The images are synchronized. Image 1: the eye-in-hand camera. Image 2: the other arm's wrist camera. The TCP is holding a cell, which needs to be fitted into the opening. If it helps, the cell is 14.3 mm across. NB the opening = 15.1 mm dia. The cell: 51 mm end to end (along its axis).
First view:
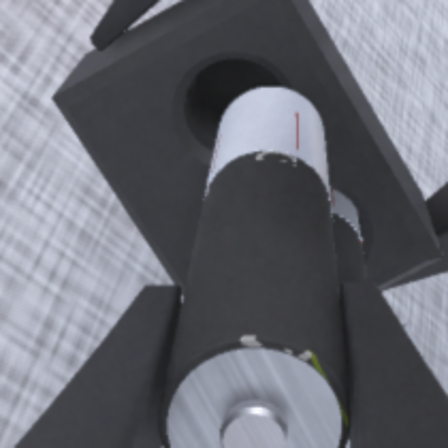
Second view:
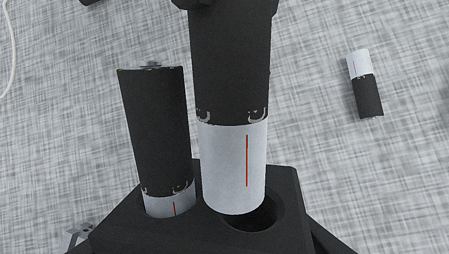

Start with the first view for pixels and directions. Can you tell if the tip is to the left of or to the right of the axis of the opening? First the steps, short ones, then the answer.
Tip at (271,135), opening at (234,112)
Gap along the axis ≈ 6.4 mm
Pushed straight in, it lands at (272,116)
Its miss has a component of 38.1 px to the right
Scale that way ≈ 6.96 px/mm
Offset = 38.1 / 6.96 = 5.5 mm
Answer: Right
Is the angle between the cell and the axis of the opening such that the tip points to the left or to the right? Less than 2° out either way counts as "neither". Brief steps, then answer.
Tip at (271,135)
50 mm back along its center line: (254,426)
If it were straight, that would be at (254,426)
The difference has a component of 0.5 px to the right
At about 13.54 px/mm, that's 0.5 / 13.54 = 0.0 mm
Its rear end leans asin(0.0 / 50) = 0° that way
Answer: neither
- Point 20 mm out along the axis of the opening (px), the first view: (222,179)
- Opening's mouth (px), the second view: (249,203)
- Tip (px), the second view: (233,192)
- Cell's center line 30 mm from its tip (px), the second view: (230,58)
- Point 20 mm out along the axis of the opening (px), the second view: (249,133)
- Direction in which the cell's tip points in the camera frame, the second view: [0.04, 0.94, 0.34]
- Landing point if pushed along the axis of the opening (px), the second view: (233,214)
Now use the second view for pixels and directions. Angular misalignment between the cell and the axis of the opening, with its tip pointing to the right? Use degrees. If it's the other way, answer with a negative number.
0
